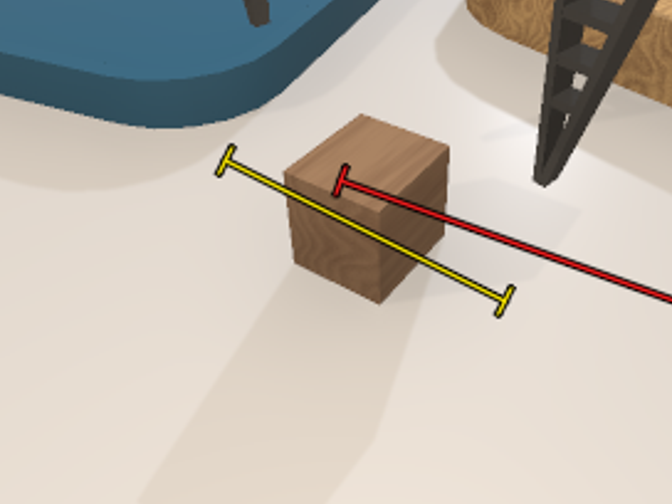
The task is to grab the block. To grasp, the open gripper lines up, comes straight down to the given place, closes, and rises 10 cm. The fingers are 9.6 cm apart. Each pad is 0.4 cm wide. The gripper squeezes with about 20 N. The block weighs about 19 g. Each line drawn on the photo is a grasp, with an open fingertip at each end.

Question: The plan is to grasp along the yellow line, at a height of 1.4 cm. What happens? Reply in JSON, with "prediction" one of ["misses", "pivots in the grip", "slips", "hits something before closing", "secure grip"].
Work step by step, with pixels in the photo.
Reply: Open fingertips: [225, 160] and [504, 301]
Way in: clear.
The fingers overlap it by 1.7 cm from their tips.
Width at the pads: 2.8 cm
Once gripped, the pads press on it head-on.
Weight: about 19 g
Center of mass: [370, 205], 0.8 cm horizontally from the middle of where it's gripped
The pads can hold that.
Answer: {"prediction": "secure grip"}
